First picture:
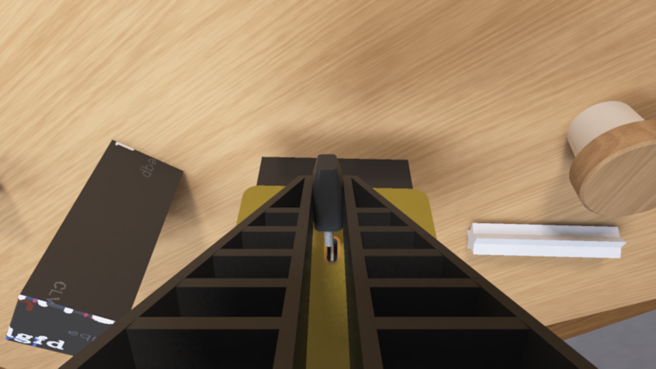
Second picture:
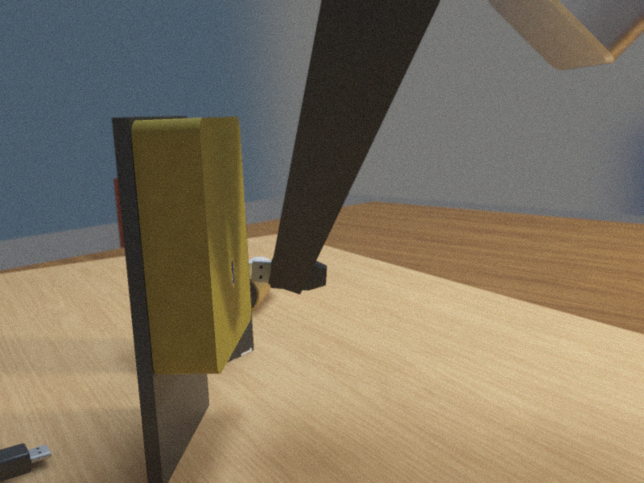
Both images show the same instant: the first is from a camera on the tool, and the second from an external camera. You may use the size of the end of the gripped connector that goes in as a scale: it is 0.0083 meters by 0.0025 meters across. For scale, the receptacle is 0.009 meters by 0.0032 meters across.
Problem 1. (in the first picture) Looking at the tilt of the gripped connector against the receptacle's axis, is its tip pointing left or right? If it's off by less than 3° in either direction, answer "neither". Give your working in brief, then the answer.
Tip at [329, 236]
20 mm back along its center line: [327, 182]
If it were straight, that would be at [330, 187]
The difference has a component of 2.8 px left
At about 3.89 px/mm, that's 2.8 / 3.89 = 0.7 mm
Its rear end leans asin(0.7 / 20) = 2° that way, so its tip points right
Answer: neither

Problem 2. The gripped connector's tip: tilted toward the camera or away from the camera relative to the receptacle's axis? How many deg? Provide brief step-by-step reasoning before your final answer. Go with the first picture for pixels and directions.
If it were straight, the gripped connector would be seen about 38° from end-on
It's seen about 44° from end-on
Its rear end leans 44 - 38 = 6° away from the camera, so its tip points toward the camera
Answer: Toward, 6°
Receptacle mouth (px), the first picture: [332, 250]
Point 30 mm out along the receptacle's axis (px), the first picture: [334, 178]
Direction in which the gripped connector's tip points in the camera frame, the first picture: [0.02, 0.77, 0.63]
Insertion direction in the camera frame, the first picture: [-0.01, 0.71, 0.71]
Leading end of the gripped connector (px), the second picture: [252, 270]
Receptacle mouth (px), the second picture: [232, 272]
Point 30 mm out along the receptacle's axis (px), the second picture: [316, 270]
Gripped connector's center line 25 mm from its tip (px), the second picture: [322, 275]
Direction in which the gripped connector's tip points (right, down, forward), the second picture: [-1.00, -0.06, 0.02]
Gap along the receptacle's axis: 6.8 mm
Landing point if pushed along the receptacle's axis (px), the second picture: [233, 271]
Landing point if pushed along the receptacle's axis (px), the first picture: [328, 250]

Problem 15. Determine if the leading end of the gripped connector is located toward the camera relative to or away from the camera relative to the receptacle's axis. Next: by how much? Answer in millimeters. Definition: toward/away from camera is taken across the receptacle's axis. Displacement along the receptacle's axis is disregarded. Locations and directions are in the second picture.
Away, 1.0 mm

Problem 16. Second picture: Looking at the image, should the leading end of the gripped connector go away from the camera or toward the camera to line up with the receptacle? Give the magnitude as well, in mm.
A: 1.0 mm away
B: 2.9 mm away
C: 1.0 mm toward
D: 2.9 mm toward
C
